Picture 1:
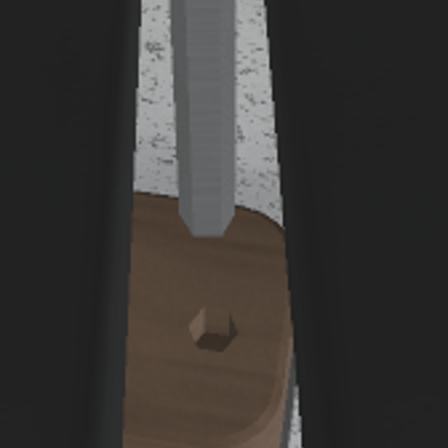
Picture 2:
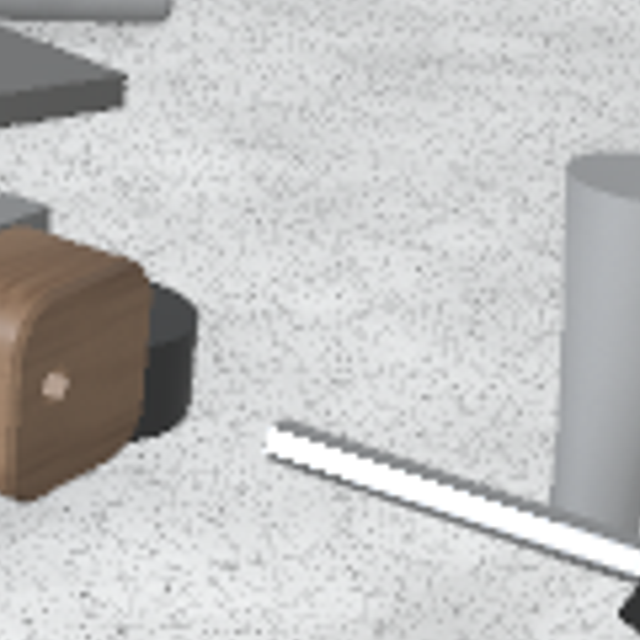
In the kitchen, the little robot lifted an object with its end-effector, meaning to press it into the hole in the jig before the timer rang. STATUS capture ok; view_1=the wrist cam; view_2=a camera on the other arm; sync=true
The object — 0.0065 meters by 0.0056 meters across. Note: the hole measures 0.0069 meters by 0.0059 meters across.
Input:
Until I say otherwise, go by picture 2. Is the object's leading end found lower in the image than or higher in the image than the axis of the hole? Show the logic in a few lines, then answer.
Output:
Tip at (274, 438), hole at (55, 385)
Gap along the axis ≈ 38.7 mm
Pushed straight in, it lands at (56, 363)
Its miss has a component of 20.7 px toward the top of the picture
Scale that way ≈ 6.57 px/mm
Offset = 20.7 / 6.57 = 3.2 mm
Answer: Higher

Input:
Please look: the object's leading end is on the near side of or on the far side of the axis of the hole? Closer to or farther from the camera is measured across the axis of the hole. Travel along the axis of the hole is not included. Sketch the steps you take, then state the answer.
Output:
Picture 2: tip at (274, 438), hole at (55, 385)
Picture 1: tip at (207, 215), hole at (213, 329)
Let g be the gap along the axis, d the offset away from picture 2's camera, and s the offset downward in picture 2
s ≈ -3.1 mm
In picture 2 it looks 32.0 mm out along the axis: 0.85 g + 0.53 d = 32.0
In picture 1 it looks -0.5 mm across the axis (right is positive): -0.8 d + 0.6 s = -0.5
Solving: g = 38.7 mm, d = -1.7 mm
Answer: Near side

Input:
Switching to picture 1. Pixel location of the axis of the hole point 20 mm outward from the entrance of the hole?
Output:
(212, 261)

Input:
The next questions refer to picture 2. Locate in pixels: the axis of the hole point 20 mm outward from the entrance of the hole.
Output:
(164, 423)

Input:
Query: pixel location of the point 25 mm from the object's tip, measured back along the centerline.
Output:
(428, 490)

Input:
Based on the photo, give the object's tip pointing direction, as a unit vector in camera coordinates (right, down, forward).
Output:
[-0.80, -0.22, 0.56]

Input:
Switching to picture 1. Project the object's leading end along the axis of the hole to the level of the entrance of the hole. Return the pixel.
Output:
(210, 354)
